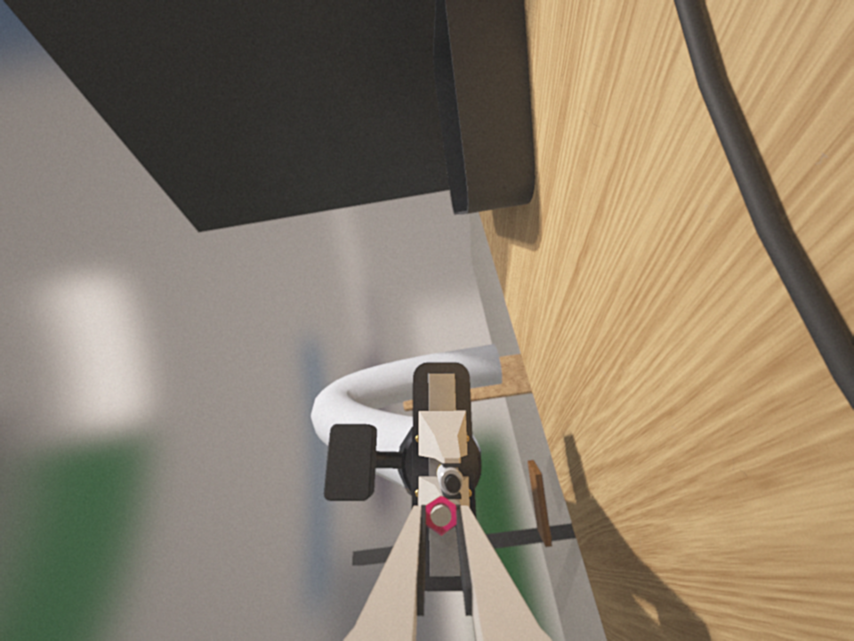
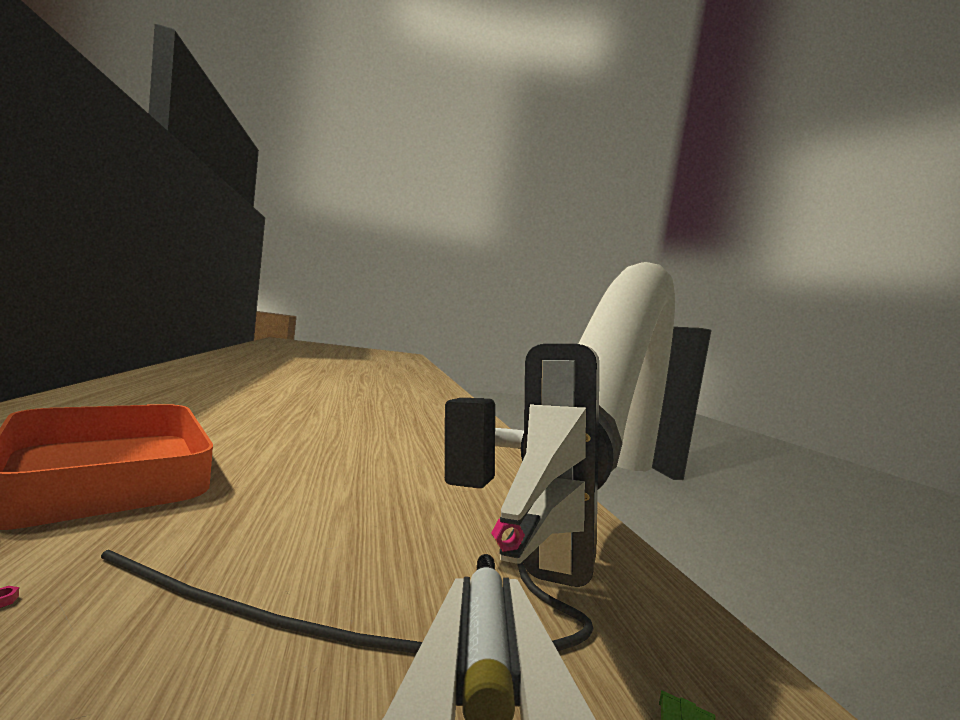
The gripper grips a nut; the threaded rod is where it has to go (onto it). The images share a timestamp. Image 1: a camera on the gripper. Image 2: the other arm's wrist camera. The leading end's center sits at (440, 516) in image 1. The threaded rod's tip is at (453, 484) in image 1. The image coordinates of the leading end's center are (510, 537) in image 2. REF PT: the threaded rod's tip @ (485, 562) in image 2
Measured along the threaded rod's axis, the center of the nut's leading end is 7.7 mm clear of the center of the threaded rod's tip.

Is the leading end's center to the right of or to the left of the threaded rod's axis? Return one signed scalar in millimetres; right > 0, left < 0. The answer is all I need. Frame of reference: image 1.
-5

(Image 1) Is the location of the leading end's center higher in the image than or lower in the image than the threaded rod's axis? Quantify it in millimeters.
Lower, 9 mm

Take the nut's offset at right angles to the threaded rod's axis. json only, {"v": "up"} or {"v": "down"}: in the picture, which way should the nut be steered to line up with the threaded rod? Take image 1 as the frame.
{"v": "up"}

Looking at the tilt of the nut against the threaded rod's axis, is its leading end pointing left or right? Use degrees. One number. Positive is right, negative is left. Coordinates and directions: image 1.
+0.7

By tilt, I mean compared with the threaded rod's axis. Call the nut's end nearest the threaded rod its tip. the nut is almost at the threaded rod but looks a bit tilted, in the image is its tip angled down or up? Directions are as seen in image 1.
its tip is angled down.

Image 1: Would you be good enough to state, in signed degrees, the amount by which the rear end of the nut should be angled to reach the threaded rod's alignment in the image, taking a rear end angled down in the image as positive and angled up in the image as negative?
+18.3°
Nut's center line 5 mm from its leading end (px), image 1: (441, 514)
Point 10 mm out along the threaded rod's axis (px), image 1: (455, 488)
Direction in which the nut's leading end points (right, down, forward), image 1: [0.02, 0.61, 0.79]
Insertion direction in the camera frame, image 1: [0.01, 0.33, 0.94]
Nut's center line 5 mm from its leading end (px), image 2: (505, 531)
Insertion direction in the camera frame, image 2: [0.00, 0.00, -1.00]
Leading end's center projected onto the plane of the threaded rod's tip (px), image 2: (512, 547)
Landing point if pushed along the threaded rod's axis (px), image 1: (440, 512)
